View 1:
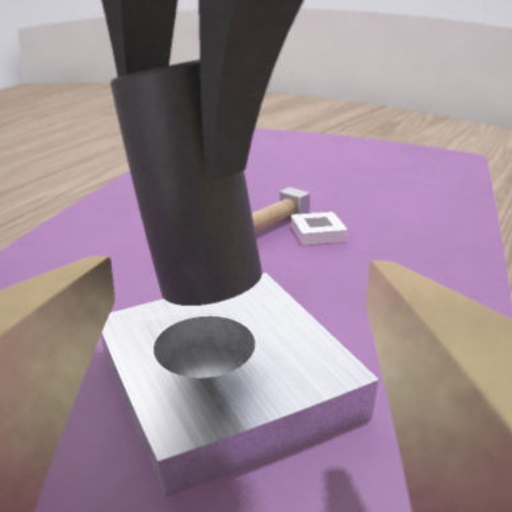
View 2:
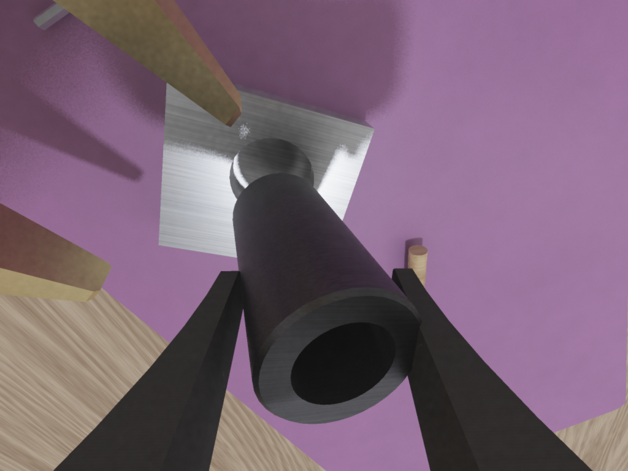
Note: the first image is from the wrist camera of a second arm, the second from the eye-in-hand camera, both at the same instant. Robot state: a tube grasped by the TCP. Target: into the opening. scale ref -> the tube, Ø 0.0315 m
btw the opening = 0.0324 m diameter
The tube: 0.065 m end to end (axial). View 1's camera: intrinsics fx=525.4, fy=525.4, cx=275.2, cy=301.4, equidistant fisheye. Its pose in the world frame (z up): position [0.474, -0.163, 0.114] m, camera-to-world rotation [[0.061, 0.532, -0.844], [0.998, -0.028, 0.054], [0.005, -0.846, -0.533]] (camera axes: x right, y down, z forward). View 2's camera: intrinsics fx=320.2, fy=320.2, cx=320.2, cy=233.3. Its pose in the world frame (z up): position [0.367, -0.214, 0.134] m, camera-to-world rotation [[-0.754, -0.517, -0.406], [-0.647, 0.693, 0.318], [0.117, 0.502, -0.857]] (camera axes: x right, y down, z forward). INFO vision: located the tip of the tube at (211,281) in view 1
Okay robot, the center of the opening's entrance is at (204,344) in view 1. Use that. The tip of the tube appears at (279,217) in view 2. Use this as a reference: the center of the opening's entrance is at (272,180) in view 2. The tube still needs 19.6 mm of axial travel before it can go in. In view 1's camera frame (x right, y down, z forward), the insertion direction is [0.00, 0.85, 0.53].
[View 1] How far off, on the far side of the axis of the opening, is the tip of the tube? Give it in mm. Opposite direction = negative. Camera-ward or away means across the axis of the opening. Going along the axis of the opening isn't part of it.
5.4
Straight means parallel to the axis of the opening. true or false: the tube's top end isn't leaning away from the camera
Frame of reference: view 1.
false
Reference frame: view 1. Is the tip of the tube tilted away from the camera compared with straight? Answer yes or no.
no
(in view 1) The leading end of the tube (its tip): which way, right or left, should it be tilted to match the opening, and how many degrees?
Left, 8°
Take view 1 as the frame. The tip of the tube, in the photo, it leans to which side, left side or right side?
right
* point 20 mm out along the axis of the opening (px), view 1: (199,289)
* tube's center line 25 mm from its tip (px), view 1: (194,203)
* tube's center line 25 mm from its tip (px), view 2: (295,253)
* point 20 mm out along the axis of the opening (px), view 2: (271,202)
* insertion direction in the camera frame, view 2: [-0.12, -0.50, 0.86]
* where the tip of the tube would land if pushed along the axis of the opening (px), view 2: (279,195)
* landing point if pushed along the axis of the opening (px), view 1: (215,333)
